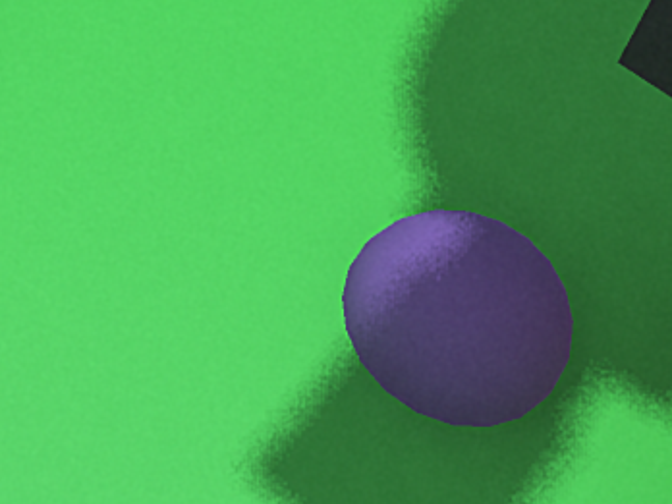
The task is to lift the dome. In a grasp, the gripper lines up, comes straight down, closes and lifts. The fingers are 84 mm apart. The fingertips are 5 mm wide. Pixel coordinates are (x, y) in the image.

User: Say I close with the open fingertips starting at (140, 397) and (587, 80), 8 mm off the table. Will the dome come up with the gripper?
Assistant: No.
